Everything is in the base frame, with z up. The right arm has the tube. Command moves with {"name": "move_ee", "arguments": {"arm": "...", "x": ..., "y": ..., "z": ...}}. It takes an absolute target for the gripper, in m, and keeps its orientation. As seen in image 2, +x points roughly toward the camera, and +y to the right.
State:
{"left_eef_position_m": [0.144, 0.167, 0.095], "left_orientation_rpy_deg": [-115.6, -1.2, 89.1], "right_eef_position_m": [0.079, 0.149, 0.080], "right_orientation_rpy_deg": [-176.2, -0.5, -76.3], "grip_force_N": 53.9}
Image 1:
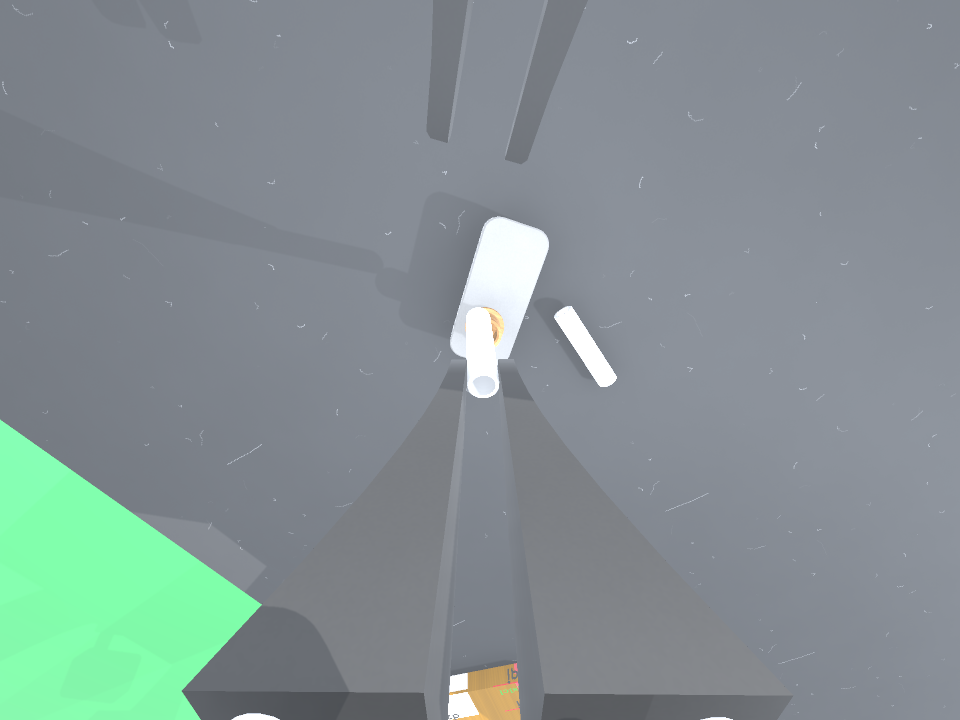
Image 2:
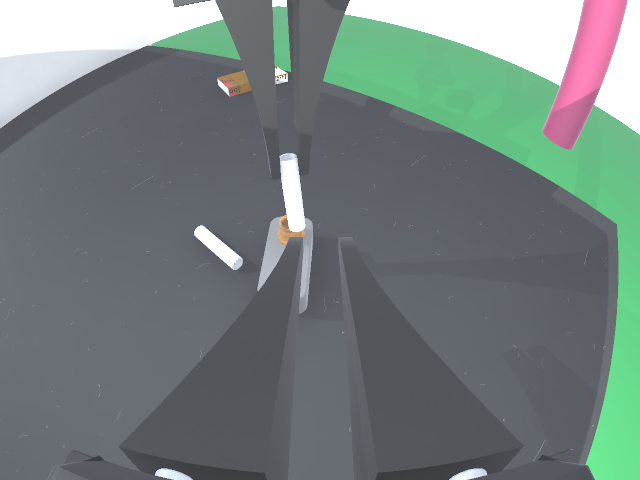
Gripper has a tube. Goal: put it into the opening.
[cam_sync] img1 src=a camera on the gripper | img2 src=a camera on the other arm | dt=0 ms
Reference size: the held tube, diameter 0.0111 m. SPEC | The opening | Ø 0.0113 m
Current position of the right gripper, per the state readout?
[0.079, 0.149, 0.080]
